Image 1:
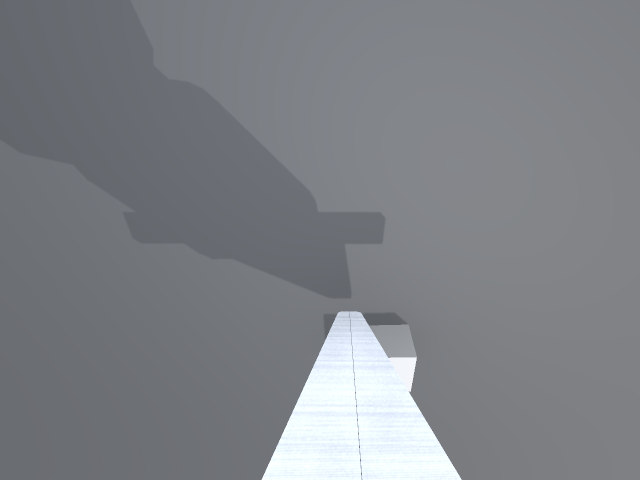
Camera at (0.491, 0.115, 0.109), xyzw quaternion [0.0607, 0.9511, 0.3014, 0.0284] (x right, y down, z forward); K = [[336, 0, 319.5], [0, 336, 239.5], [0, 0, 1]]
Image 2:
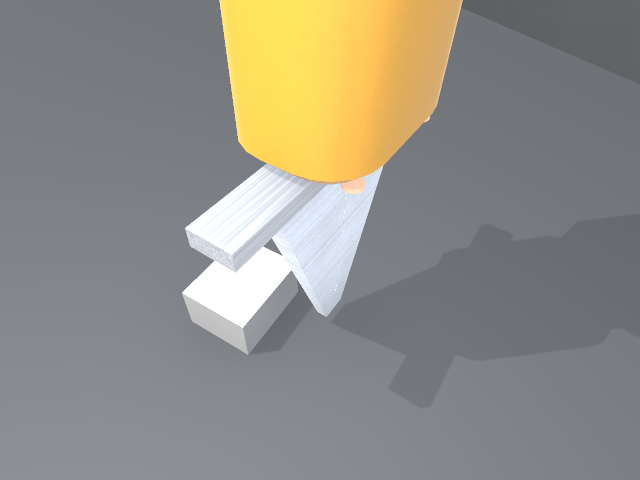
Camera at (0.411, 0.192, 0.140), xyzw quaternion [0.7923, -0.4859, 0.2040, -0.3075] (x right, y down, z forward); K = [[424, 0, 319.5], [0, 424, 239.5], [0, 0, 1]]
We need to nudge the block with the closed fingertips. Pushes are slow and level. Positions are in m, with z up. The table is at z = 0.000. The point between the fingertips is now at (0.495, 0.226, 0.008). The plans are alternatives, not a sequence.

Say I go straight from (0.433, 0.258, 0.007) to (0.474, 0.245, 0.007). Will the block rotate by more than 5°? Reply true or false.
true

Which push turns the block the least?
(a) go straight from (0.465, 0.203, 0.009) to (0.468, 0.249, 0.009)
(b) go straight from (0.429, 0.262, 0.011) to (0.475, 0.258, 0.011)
(b)

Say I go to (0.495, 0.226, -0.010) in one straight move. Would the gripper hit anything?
Yes

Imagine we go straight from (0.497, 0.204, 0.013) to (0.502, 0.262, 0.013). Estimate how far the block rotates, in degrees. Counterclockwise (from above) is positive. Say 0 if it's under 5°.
43

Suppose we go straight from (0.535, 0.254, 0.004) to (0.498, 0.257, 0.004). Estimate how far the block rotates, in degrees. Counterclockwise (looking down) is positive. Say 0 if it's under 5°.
0

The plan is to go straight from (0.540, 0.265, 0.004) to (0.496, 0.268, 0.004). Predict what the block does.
It slides, and turns counterclockwise by about 25° (seen from above).
